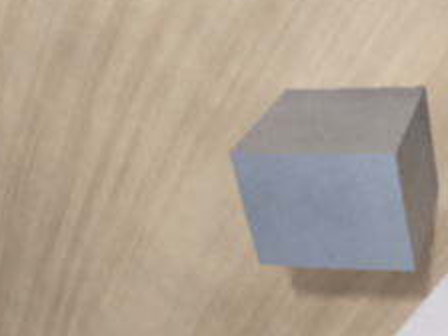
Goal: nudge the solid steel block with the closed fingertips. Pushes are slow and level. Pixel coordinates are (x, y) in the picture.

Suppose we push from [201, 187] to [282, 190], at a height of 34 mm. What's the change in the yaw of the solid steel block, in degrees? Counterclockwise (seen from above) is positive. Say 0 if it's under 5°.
0
